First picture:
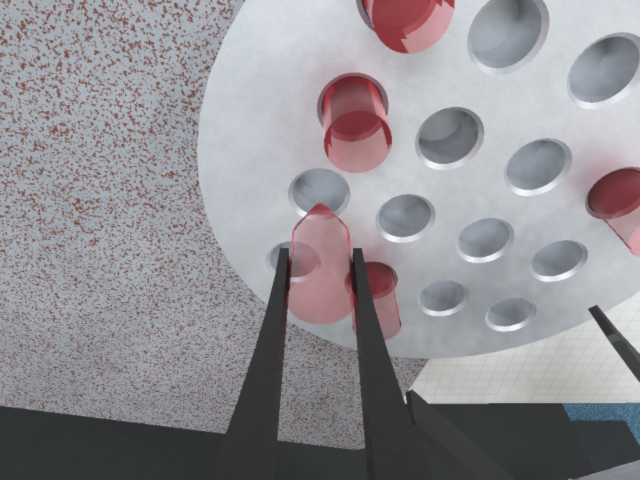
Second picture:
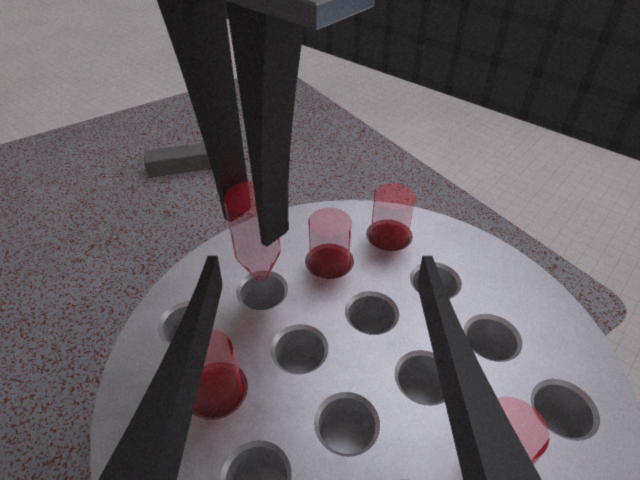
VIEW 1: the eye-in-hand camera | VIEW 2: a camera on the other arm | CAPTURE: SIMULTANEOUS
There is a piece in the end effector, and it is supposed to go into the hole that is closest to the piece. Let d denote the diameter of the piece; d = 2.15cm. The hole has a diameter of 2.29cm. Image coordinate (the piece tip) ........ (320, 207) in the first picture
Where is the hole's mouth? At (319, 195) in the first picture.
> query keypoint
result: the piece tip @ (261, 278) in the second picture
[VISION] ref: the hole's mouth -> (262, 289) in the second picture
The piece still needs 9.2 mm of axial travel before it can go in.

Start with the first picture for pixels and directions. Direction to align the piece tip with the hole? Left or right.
Left
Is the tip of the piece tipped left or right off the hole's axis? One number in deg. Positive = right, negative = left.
0
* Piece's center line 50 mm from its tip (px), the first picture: (321, 298)
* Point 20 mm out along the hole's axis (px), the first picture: (319, 223)
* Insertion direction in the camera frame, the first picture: [0.00, -0.61, 0.79]
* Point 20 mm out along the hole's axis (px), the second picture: (258, 262)
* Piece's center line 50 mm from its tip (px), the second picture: (250, 199)
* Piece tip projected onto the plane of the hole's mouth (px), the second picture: (263, 290)
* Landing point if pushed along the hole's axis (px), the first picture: (320, 195)
